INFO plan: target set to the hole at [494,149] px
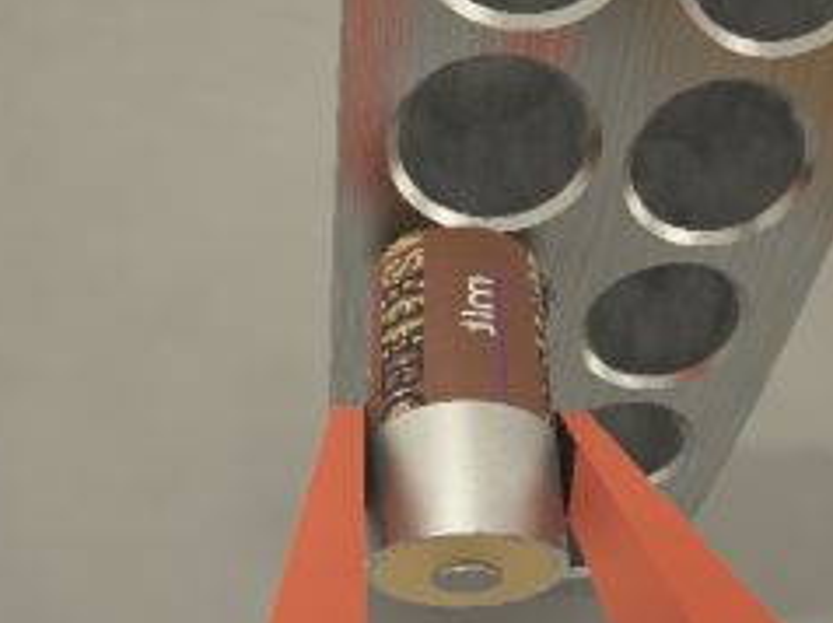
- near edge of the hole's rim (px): (488, 64)
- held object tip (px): (455, 280)
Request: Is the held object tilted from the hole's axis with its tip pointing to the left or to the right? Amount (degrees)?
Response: right, 1°
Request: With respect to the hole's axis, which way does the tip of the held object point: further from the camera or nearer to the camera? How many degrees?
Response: nearer, 8°
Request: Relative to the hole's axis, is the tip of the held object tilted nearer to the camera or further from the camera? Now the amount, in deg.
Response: nearer, 8°
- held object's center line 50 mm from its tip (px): (464, 513)
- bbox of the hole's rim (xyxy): [397, 64, 591, 224]
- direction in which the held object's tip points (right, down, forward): [-0.01, -0.77, 0.64]
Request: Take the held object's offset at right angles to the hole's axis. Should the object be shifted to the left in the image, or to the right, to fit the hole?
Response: It should be shifted to the right.
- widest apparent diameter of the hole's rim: 194 px
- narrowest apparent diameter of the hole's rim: 159 px
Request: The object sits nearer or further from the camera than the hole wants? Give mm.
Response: Further, 28.6 mm.
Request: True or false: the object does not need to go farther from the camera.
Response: True
